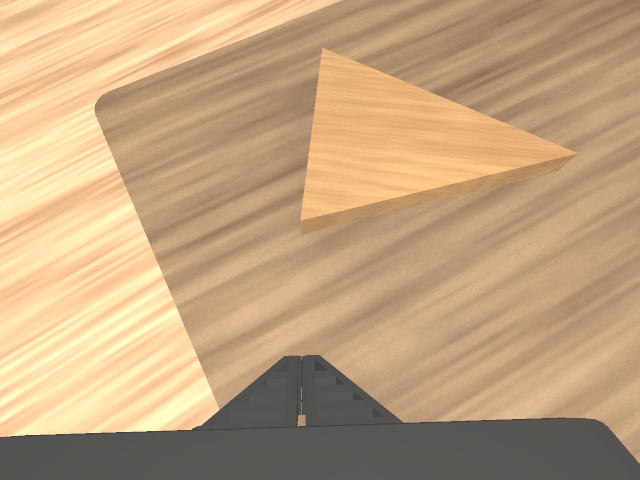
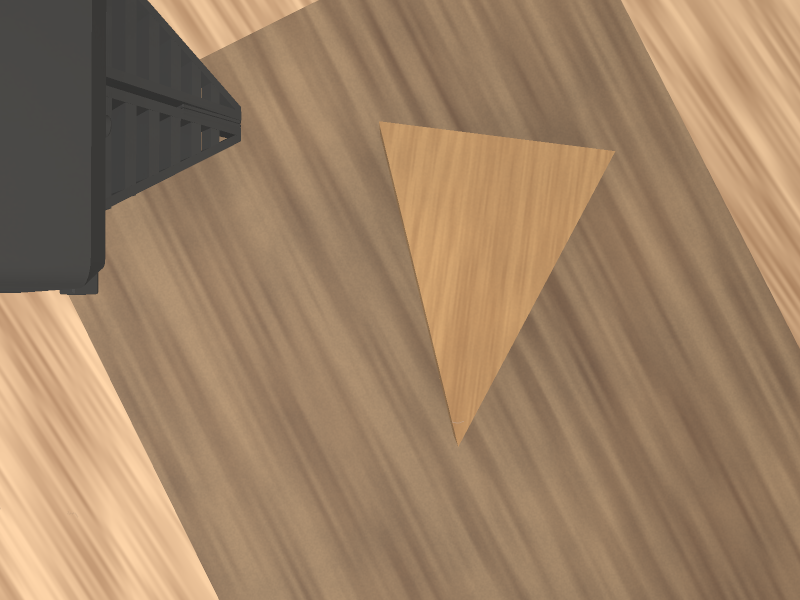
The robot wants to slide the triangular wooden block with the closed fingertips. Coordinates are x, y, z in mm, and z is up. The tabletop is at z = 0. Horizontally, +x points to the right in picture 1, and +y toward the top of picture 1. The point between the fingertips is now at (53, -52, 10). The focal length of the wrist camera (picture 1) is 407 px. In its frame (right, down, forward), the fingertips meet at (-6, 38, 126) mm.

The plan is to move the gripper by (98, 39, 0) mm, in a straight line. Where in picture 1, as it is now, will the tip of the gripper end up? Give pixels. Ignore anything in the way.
(587, 244)

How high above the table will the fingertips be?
10 mm

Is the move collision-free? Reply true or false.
true

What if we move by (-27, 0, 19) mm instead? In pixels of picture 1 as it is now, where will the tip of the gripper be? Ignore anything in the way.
(199, 358)

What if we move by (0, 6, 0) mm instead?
(302, 342)
